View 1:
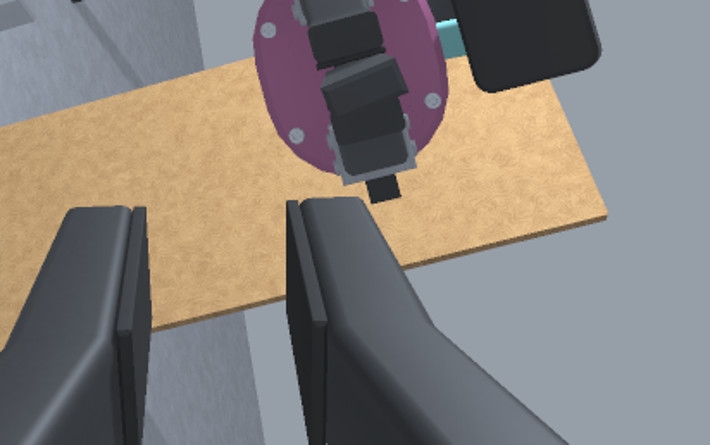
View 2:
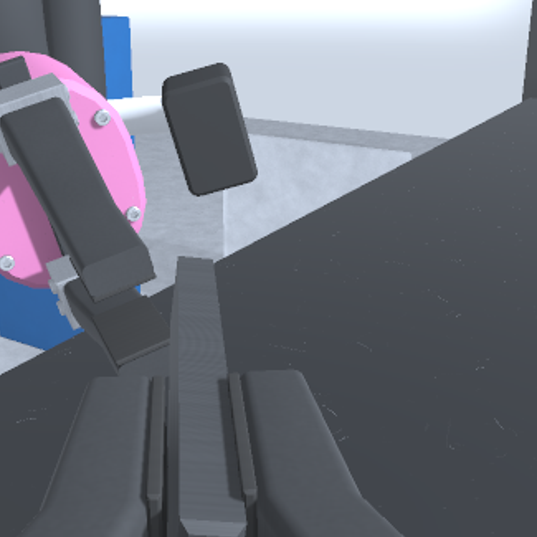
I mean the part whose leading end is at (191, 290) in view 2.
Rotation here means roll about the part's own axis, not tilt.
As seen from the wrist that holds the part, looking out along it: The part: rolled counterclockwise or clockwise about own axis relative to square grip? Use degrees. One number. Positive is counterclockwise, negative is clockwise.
-8
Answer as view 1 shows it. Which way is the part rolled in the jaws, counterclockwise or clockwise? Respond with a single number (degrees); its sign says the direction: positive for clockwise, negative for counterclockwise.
-8
